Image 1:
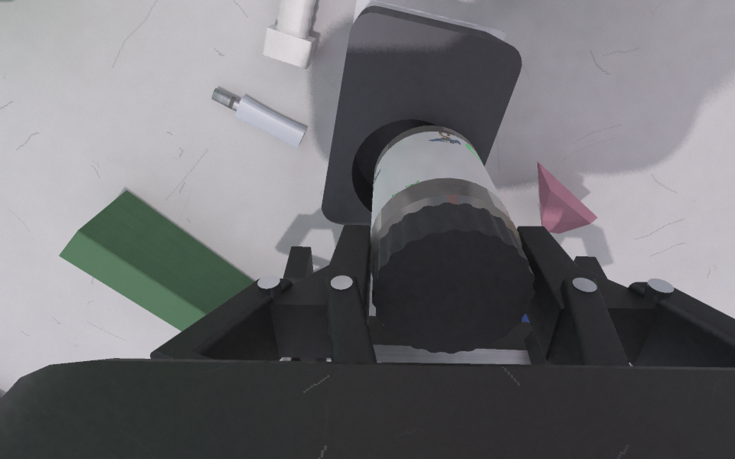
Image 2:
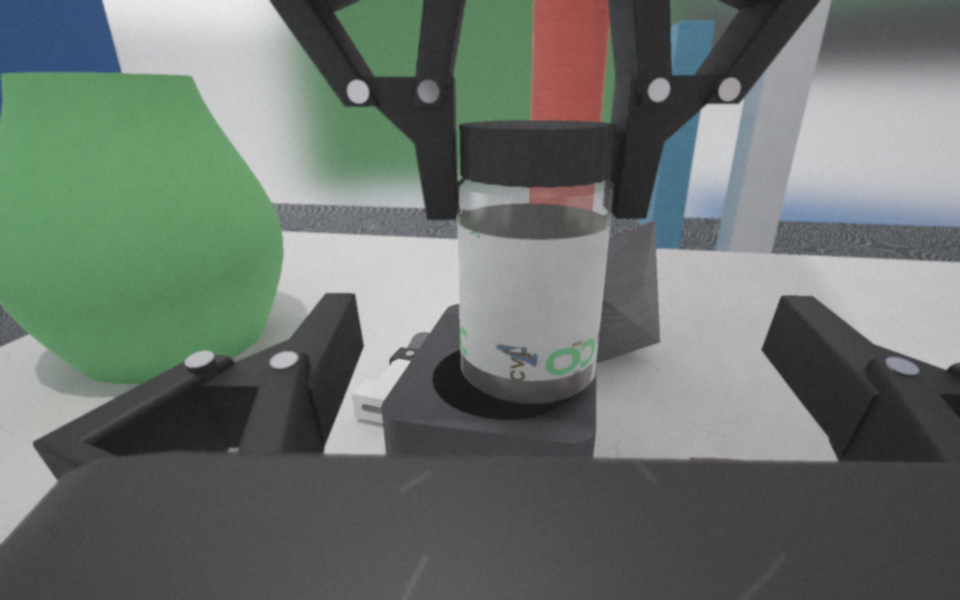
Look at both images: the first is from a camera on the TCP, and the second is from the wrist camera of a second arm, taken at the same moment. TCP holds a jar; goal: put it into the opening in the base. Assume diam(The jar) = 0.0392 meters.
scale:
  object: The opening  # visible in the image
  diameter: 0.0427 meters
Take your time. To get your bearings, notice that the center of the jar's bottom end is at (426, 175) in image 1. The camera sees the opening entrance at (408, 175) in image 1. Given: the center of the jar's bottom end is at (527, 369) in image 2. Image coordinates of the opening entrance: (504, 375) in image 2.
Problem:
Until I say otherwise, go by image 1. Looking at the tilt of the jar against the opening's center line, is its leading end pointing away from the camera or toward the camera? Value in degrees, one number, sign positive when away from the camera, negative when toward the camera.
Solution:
0
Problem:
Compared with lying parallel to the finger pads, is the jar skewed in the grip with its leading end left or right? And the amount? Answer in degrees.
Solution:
0 deg
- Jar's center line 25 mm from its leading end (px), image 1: (433, 207)
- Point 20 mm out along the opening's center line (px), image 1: (411, 199)
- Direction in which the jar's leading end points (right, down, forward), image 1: [0.03, -0.52, 0.85]
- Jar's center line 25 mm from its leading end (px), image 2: (529, 291)
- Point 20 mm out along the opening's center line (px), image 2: (505, 314)
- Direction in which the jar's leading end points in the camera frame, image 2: [0.01, 0.92, 0.39]
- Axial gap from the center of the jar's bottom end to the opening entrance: 2 mm
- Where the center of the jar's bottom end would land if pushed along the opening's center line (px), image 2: (526, 374)
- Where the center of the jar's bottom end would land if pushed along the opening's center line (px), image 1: (426, 173)
